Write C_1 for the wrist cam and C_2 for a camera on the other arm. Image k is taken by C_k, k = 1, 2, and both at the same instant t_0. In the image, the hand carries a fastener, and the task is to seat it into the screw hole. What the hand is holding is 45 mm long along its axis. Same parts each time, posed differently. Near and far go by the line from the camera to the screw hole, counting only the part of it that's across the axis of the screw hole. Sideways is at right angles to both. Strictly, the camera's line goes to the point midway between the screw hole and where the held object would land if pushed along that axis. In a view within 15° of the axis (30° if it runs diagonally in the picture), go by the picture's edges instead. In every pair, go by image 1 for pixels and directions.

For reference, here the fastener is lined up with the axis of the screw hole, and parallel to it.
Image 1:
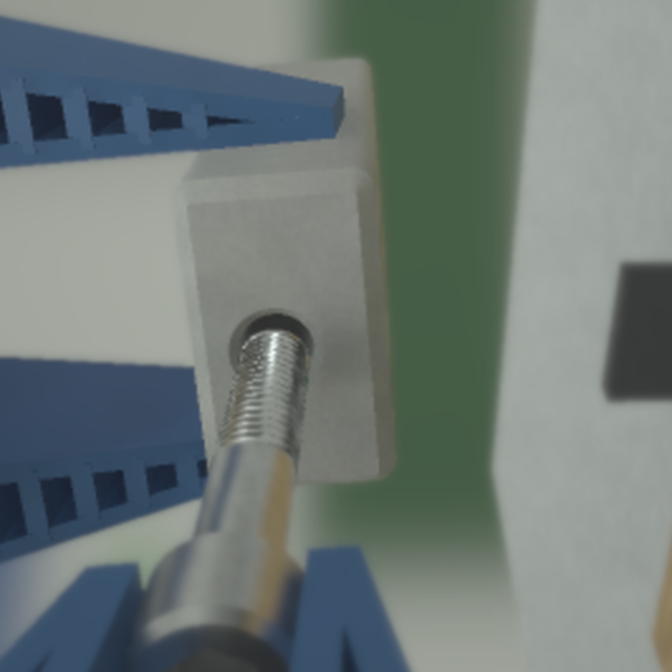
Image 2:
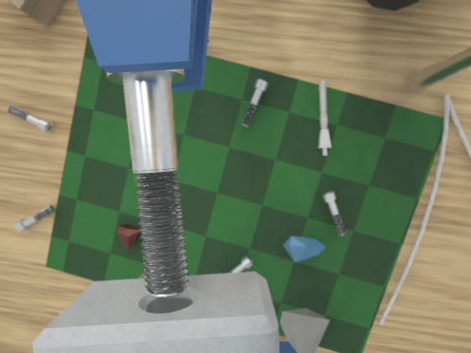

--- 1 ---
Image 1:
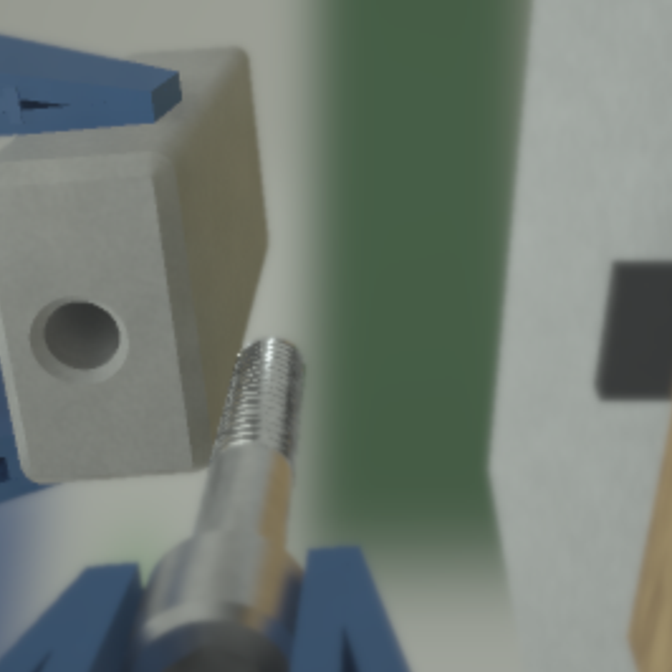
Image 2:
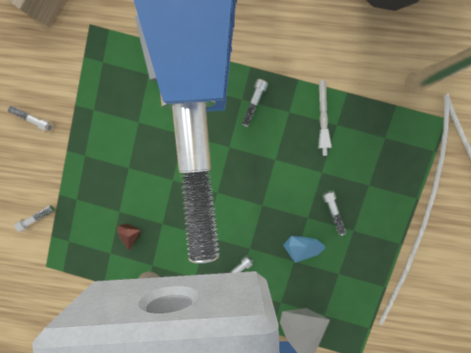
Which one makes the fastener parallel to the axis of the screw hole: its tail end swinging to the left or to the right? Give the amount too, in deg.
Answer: 0°
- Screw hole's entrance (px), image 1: (79, 341)
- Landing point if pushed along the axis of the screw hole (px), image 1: (271, 365)

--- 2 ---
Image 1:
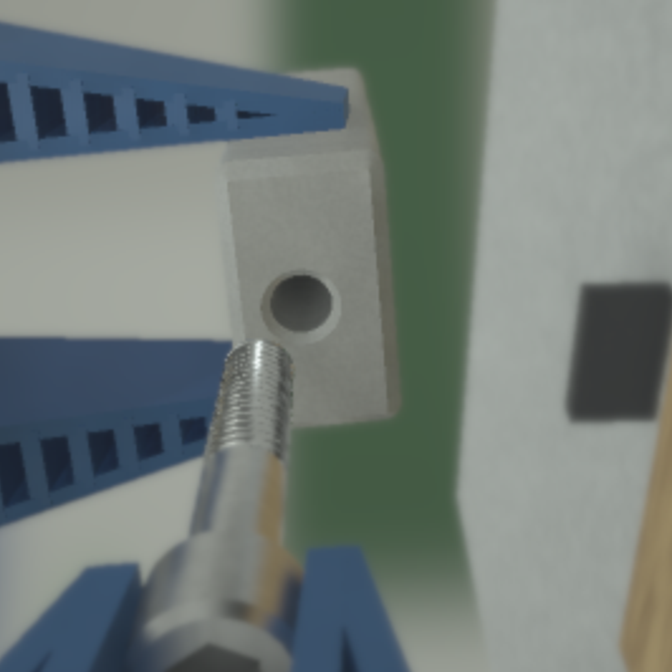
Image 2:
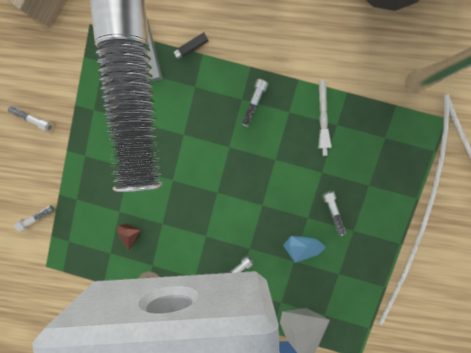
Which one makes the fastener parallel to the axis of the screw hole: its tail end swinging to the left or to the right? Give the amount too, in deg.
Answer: 0°
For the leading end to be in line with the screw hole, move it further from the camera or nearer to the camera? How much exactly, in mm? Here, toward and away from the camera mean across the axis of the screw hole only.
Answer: Further, 1.4 mm
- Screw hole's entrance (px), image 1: (301, 307)
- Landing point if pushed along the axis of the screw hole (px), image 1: (269, 294)

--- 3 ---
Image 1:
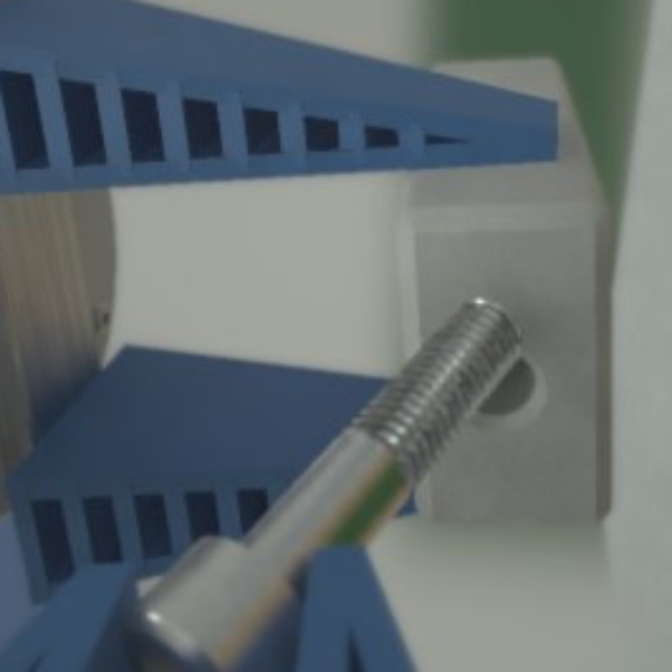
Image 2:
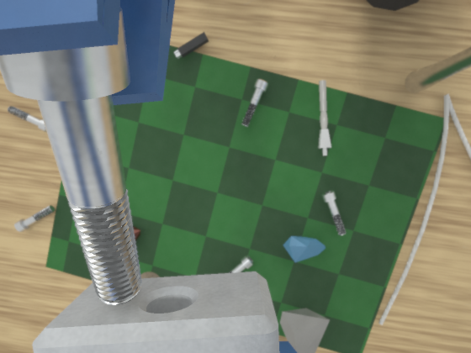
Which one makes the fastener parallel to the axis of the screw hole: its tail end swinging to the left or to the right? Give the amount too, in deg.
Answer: Right, 29°
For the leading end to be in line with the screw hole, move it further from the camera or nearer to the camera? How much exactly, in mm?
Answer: Further, 8.6 mm
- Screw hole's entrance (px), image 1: (496, 388)
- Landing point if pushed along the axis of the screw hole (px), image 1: (490, 316)

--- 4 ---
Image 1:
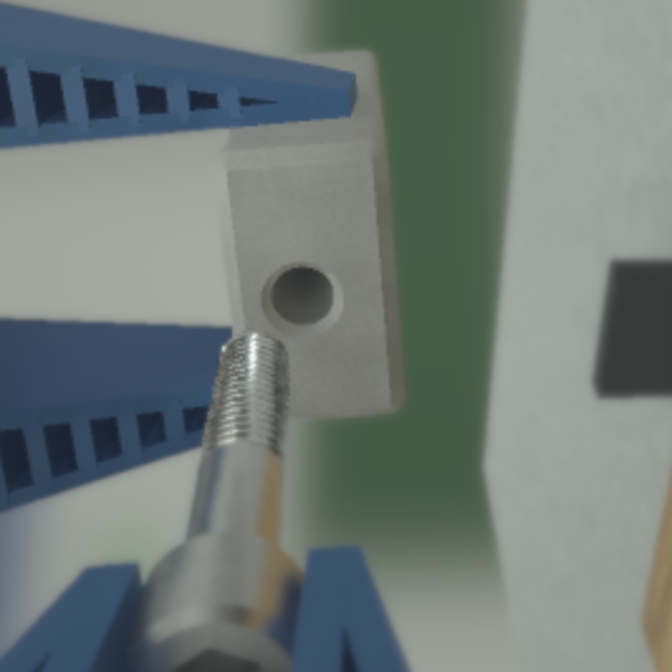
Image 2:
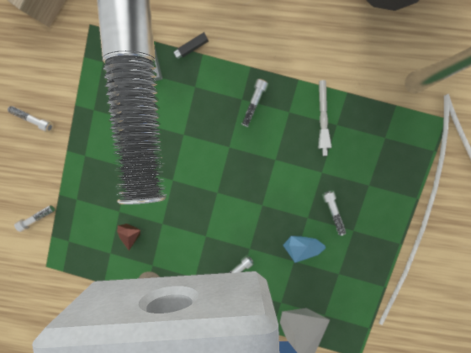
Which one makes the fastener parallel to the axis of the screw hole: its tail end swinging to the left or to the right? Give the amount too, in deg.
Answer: Left, 2°
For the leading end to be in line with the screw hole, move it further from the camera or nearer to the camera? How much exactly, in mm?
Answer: Further, 0.6 mm
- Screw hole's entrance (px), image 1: (302, 300)
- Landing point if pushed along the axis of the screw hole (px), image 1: (269, 290)
